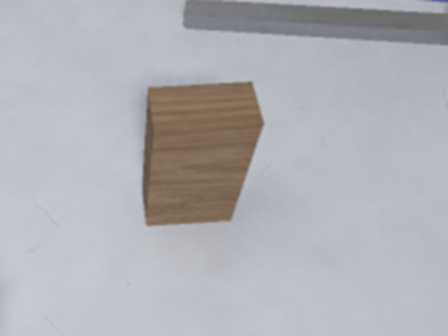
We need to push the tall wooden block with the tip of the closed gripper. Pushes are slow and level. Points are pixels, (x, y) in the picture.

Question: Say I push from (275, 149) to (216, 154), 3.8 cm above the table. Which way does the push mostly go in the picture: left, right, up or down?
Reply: left

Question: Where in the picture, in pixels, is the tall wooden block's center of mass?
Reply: (193, 161)

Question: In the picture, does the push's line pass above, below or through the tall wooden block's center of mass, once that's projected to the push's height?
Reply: Above it

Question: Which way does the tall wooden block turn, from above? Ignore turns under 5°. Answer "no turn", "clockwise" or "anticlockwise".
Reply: anticlockwise
